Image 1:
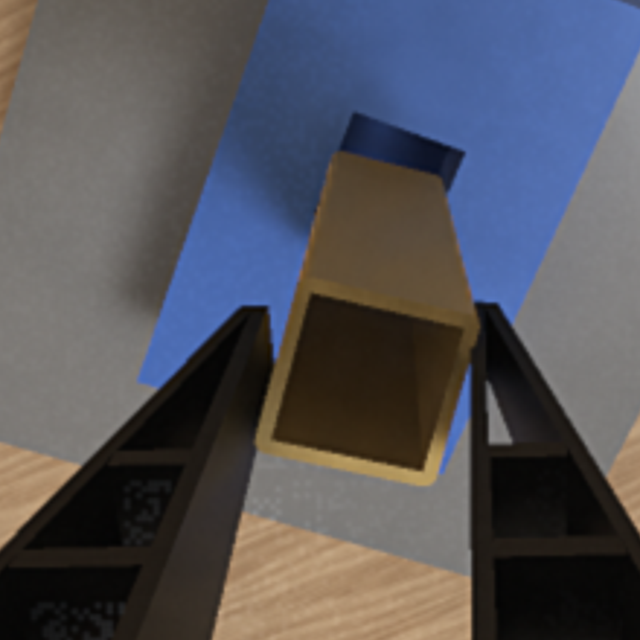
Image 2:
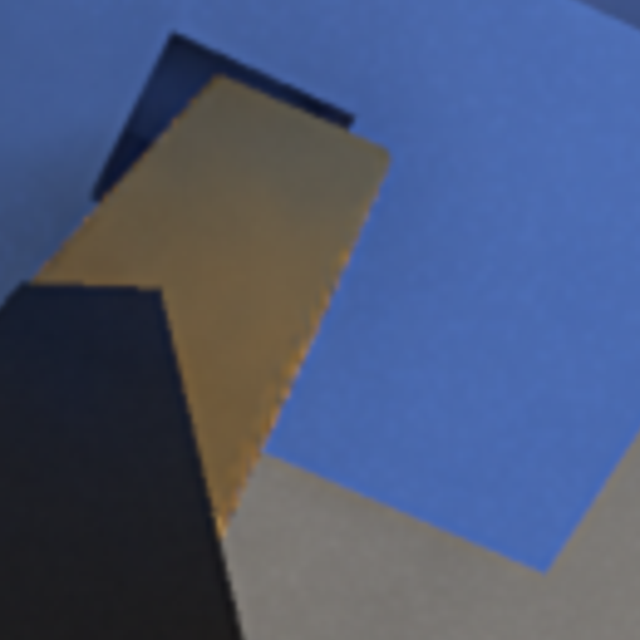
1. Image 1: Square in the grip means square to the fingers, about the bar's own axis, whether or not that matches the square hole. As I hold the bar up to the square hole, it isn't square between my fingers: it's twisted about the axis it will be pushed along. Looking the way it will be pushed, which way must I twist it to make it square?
Counterclockwise
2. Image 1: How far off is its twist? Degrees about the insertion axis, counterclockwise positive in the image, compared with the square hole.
+6
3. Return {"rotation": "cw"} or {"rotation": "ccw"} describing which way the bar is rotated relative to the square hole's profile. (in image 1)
{"rotation": "ccw"}
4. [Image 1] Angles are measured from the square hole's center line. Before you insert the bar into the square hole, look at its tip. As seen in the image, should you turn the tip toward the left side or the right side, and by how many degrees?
The right side, 2 degrees
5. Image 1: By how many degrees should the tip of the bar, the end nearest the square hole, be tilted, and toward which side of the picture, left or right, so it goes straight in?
2° to the right
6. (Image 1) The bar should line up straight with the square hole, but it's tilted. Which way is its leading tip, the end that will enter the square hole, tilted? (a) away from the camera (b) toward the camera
a
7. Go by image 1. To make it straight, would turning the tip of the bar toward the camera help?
Yes
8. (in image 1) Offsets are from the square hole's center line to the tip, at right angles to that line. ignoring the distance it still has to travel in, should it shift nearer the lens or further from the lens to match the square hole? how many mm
nearer the lens, 5.6 mm
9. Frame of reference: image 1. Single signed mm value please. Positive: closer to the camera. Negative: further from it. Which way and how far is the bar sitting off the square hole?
-5.6
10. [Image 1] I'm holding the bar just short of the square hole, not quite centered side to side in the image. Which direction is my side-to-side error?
Leftward.
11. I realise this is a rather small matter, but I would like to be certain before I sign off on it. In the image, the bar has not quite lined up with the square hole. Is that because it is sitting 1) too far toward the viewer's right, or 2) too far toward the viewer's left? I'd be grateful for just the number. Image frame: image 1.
2
